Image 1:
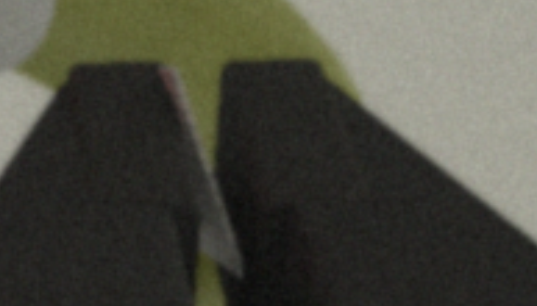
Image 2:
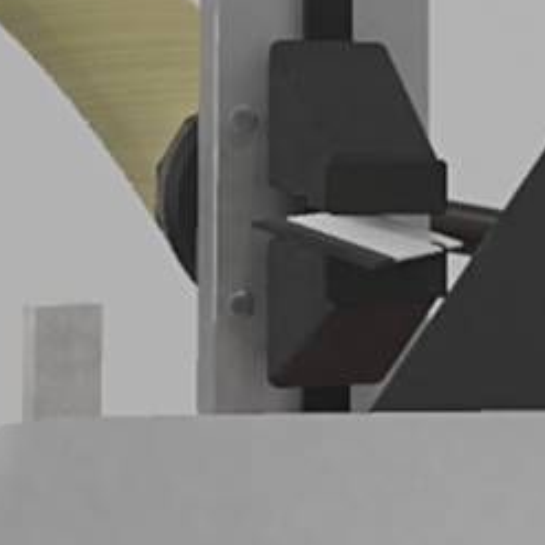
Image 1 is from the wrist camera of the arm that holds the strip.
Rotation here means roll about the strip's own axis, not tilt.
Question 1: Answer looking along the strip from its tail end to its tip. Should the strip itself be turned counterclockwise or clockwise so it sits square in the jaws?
Clockwise
